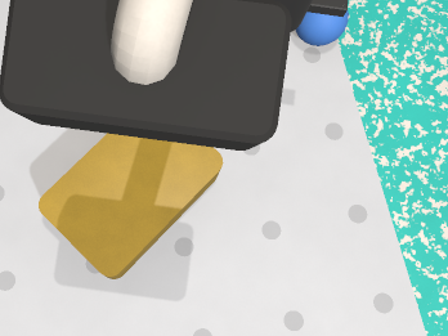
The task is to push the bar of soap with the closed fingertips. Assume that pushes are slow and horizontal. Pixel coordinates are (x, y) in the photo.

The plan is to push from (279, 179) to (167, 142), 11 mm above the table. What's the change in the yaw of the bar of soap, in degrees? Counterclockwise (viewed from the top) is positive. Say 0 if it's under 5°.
29

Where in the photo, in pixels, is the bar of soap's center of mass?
(132, 188)

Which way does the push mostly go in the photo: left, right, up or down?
left
